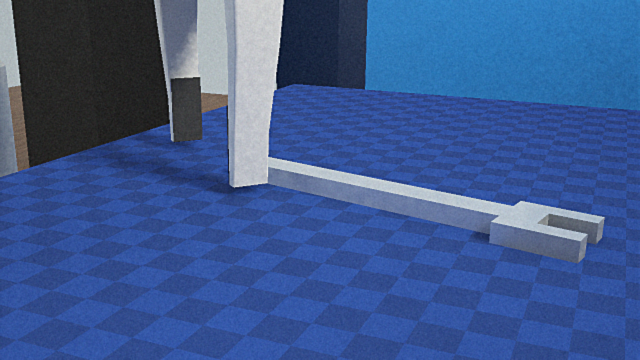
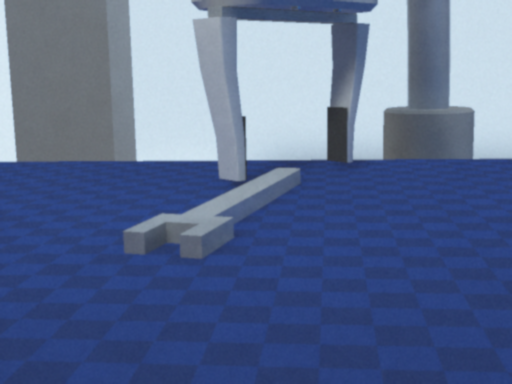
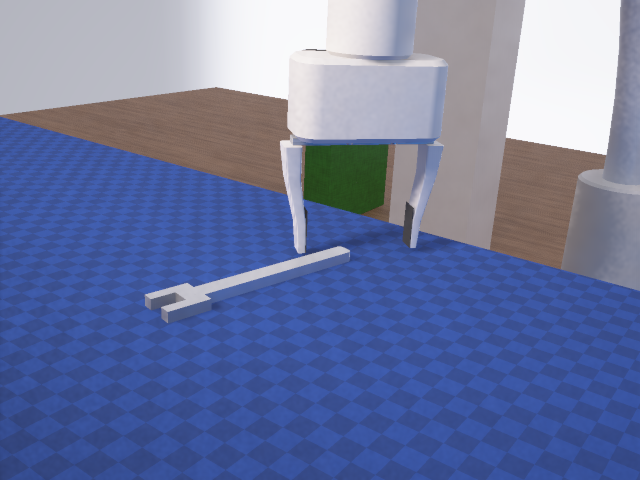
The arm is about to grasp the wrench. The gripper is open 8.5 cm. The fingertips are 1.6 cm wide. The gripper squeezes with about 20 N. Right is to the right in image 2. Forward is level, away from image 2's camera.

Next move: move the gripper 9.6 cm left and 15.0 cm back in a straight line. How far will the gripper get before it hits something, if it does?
About 5.4 cm
